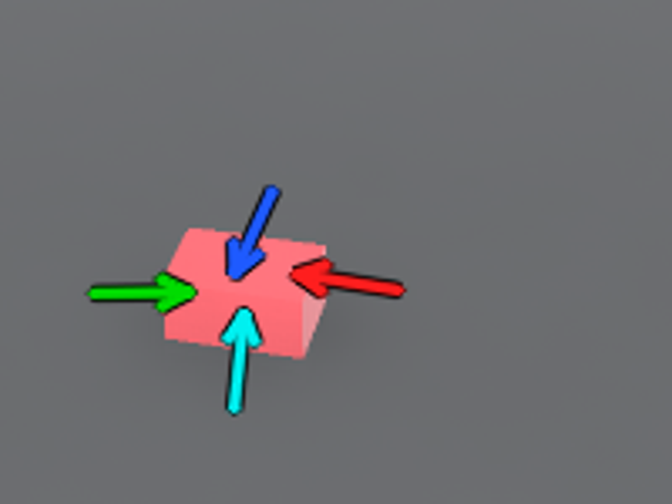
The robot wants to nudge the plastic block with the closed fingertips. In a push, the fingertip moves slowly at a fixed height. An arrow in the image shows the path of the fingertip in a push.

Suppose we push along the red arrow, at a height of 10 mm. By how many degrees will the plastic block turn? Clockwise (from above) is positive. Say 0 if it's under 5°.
-10

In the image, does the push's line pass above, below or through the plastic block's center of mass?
Above it

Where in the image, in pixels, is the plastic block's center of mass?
[245, 292]

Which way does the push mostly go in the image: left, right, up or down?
left

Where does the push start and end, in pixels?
From [398, 290] to [297, 274]
